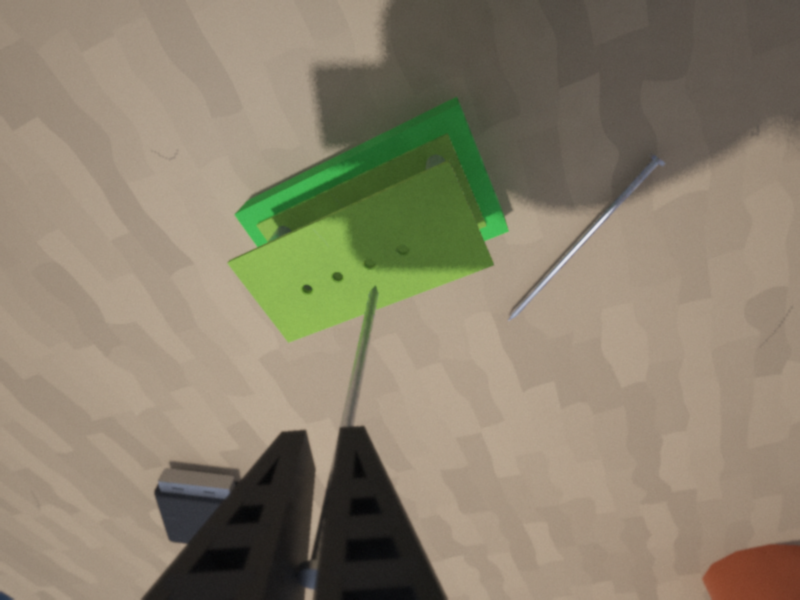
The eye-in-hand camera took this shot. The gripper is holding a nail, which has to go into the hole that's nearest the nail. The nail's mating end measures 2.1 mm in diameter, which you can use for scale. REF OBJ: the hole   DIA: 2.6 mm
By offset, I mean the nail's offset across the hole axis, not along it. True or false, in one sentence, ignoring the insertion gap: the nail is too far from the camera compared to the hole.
True, it is too far from the camera.
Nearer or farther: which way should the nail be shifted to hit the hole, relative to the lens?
Nearer
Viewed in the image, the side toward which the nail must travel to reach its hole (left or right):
Left
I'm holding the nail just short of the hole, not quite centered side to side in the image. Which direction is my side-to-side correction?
Leftward.
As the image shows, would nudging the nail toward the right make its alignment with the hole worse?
Yes
